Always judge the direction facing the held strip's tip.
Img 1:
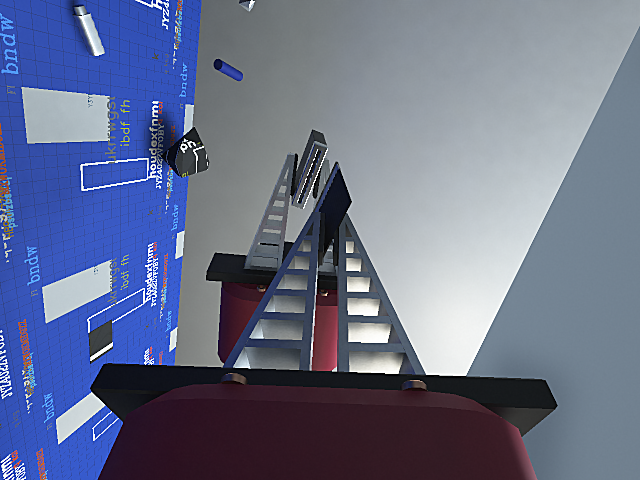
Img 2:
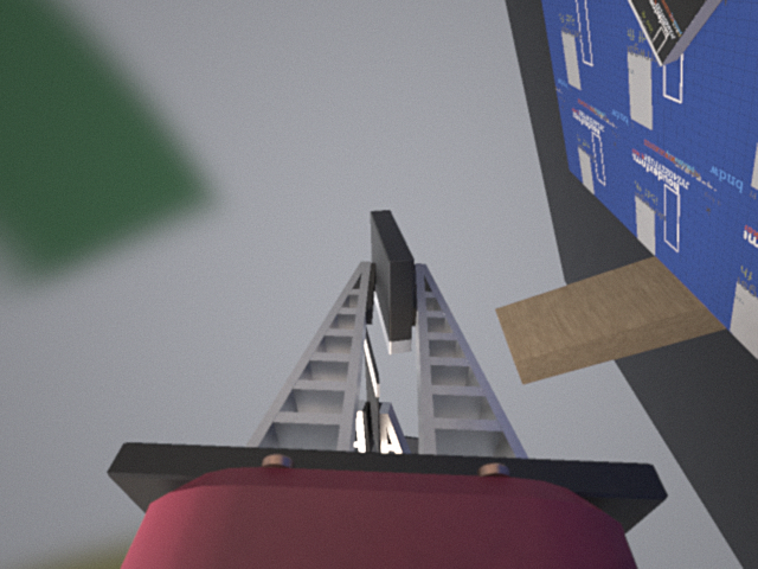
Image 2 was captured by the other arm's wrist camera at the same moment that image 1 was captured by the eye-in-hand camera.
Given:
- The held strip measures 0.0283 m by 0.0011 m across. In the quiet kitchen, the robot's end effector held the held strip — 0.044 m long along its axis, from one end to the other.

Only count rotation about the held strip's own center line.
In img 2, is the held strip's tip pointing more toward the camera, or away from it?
toward

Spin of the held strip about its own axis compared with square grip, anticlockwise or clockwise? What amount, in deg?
22.2° anticlockwise
